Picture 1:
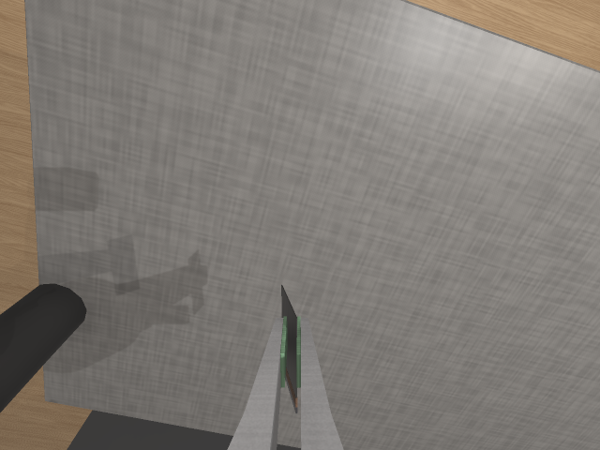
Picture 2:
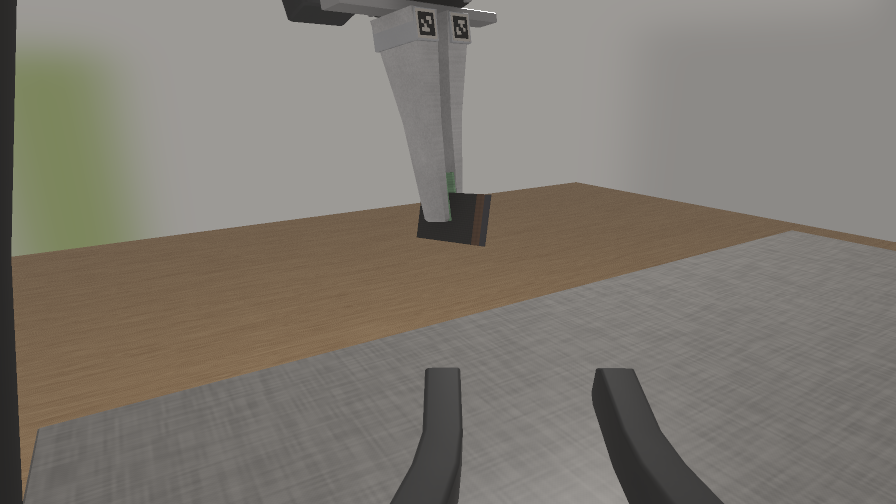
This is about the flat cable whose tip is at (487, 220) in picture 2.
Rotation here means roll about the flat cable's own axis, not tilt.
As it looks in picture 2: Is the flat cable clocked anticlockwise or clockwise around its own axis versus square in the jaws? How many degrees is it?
15.8 deg clockwise
